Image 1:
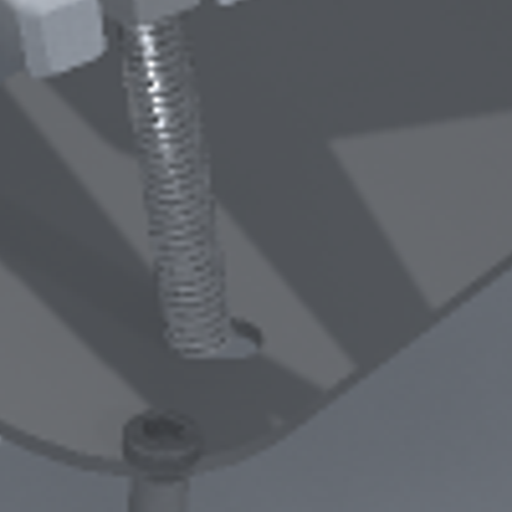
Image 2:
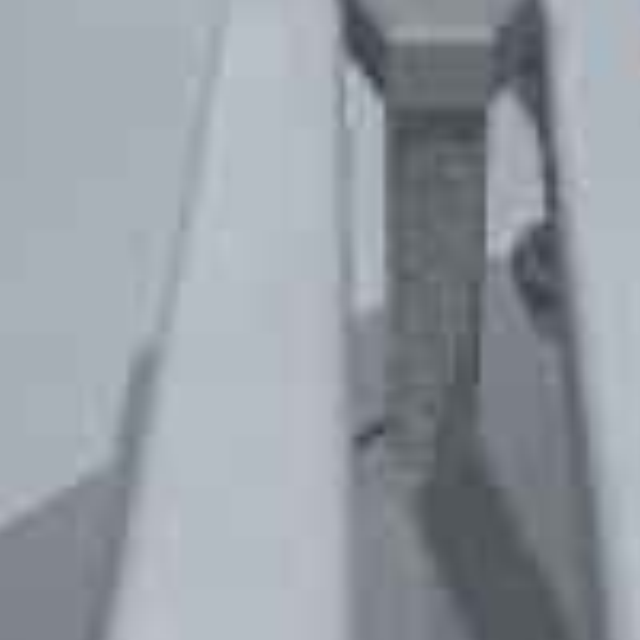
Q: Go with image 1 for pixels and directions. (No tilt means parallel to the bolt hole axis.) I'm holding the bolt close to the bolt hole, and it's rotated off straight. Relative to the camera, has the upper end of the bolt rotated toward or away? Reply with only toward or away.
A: toward

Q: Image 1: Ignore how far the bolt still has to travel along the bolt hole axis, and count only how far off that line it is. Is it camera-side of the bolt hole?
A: Yes.

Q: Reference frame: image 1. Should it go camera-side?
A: No.

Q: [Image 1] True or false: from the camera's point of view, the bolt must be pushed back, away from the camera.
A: True

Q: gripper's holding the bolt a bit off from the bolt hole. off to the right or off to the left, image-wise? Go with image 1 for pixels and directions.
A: to the left

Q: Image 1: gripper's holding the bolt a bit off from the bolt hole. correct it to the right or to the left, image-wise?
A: to the right

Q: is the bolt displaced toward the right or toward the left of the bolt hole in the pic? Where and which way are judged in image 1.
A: toward the left

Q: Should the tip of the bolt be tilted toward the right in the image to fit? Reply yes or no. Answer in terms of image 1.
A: no

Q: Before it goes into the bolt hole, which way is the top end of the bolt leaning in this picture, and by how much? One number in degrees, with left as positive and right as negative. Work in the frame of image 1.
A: 10°
